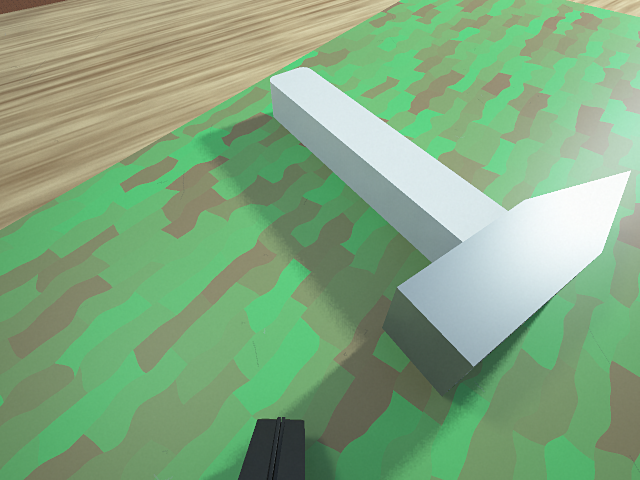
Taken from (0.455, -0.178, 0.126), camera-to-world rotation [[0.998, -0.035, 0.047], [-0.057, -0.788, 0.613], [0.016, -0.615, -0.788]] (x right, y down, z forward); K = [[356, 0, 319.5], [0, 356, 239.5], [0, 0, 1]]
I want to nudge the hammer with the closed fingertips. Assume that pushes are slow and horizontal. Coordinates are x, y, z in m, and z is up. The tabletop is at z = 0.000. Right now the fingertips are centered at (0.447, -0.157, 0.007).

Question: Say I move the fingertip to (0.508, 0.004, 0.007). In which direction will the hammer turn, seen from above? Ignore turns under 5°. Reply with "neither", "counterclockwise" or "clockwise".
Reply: clockwise
